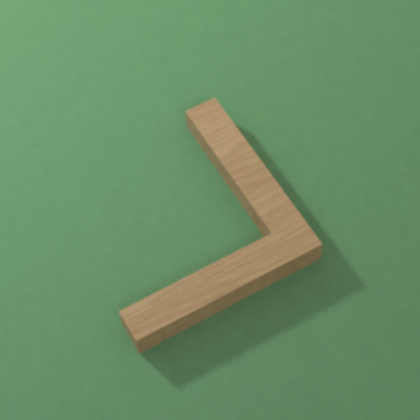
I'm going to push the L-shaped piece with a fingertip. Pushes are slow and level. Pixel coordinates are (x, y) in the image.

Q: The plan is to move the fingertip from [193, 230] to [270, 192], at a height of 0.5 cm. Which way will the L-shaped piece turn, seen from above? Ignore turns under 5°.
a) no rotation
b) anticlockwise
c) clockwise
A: c

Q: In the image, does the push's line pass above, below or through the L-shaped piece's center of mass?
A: Above it

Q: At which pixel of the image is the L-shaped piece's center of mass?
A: [232, 229]

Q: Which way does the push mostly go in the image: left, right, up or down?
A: right
